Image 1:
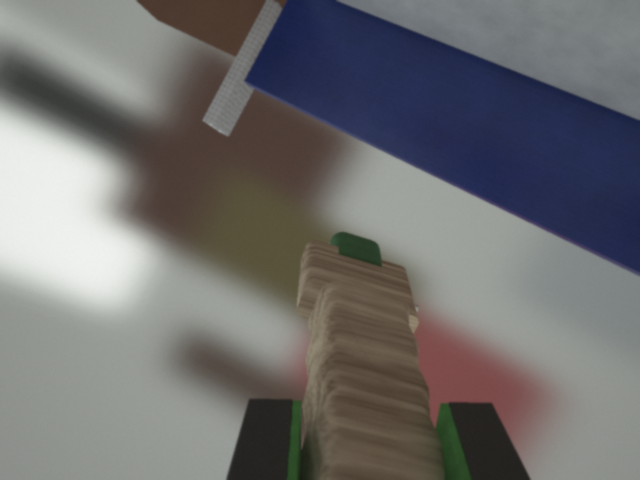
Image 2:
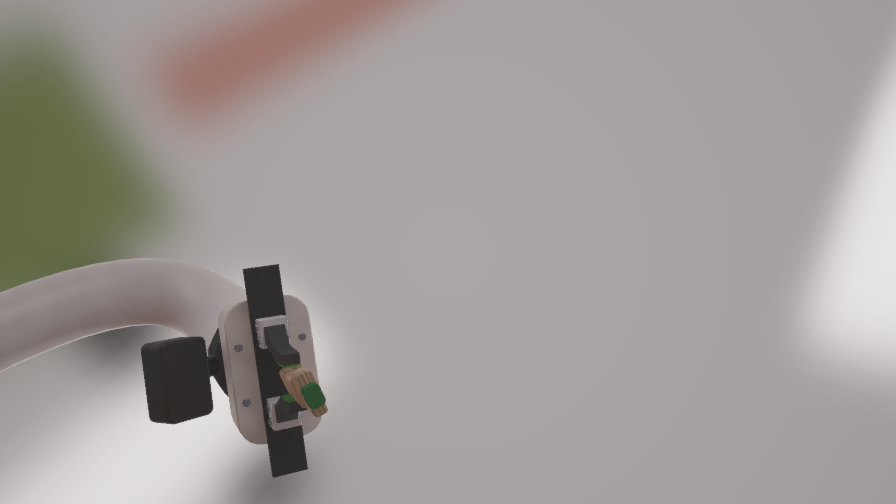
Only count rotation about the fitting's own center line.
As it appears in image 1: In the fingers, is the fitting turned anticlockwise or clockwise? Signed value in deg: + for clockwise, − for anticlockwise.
+18
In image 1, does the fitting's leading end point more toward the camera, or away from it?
Away
